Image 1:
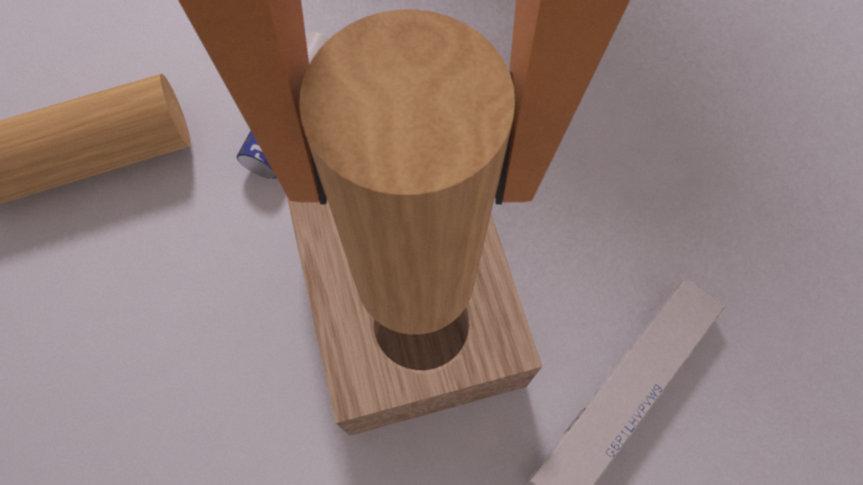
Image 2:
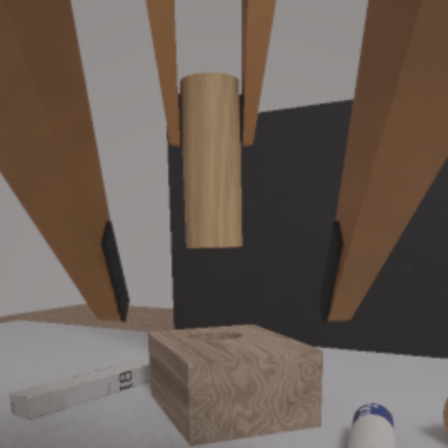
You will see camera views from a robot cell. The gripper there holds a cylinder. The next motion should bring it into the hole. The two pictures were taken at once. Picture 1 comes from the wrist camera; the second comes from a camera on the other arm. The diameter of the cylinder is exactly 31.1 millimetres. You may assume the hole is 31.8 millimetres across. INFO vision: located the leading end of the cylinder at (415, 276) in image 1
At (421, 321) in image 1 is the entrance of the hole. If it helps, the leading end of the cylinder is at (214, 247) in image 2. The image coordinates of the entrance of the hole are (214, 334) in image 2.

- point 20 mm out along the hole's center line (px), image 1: (420, 304)
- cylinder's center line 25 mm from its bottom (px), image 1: (413, 242)
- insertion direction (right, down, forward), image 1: [0.01, 0.36, 0.93]
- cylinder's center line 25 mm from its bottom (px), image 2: (212, 200)
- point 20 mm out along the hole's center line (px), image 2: (213, 299)
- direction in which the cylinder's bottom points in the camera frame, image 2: [0.02, 0.98, 0.20]
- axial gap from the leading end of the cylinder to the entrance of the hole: 49 mm
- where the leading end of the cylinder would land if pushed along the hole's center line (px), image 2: (215, 334)
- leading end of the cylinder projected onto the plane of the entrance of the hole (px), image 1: (418, 324)
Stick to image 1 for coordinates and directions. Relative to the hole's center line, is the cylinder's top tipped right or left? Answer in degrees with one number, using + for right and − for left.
0.5
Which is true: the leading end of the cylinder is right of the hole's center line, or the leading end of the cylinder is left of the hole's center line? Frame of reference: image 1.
left
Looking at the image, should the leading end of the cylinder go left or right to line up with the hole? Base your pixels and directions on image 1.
right
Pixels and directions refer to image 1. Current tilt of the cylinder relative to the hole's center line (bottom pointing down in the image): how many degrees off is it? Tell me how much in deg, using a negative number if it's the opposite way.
-0.9
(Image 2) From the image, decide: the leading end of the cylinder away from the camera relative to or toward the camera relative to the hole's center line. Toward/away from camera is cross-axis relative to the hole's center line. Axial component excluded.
away
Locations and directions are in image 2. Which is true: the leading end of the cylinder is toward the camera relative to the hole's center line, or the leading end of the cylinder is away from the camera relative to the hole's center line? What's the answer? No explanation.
away
